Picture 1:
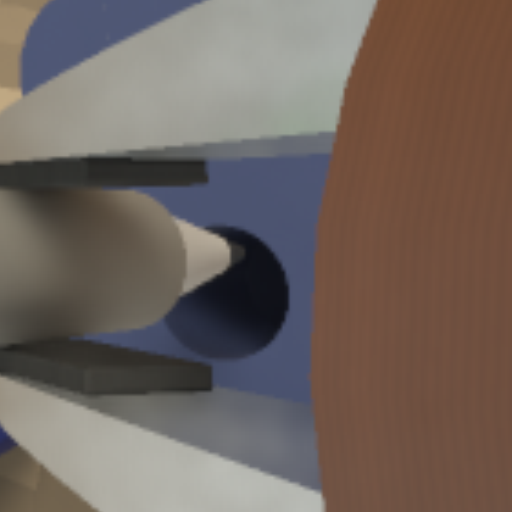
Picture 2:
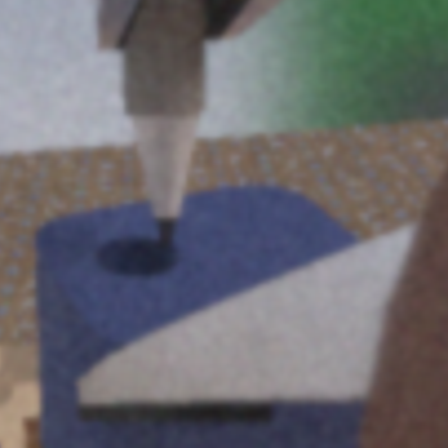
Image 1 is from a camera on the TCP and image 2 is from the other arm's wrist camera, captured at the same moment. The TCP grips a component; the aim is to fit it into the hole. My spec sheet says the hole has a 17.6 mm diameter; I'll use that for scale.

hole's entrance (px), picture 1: (221, 292)
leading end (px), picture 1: (239, 253)
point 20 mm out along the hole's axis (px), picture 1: (169, 301)
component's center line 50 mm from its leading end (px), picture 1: (12, 265)
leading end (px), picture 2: (167, 247)
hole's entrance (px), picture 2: (137, 256)
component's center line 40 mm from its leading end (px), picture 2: (163, 48)
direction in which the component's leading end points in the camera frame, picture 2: [0.08, 0.93, 0.35]
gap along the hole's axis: 3.2 mm
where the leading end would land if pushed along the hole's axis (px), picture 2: (166, 261)
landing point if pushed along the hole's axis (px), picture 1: (247, 252)
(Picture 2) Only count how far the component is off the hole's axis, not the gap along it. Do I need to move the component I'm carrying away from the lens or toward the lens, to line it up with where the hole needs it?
I need to move it away from the lens.
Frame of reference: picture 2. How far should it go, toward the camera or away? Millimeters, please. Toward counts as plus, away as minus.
-2.1 mm
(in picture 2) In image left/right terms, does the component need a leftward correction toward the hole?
Yes
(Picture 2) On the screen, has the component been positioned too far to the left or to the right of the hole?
It has been positioned too far to the right.
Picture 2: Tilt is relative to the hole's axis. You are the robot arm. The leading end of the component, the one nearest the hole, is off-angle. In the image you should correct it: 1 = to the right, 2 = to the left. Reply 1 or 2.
2
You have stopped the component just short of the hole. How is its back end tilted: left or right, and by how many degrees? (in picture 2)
Left, 2°
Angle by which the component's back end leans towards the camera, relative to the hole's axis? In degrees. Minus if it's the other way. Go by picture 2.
-10
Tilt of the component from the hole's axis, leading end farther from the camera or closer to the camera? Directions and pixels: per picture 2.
closer
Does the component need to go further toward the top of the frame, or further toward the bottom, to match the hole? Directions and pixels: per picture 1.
Further toward the bottom
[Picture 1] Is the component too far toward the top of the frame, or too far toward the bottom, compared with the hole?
Too far toward the top
